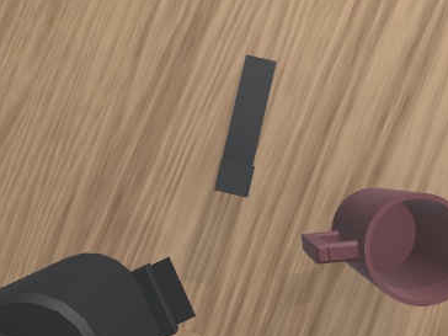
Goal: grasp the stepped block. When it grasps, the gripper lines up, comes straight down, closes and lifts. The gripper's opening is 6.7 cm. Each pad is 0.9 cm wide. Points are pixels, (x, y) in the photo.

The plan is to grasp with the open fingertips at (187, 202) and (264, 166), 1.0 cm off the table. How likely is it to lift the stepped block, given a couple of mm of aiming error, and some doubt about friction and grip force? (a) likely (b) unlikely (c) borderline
c
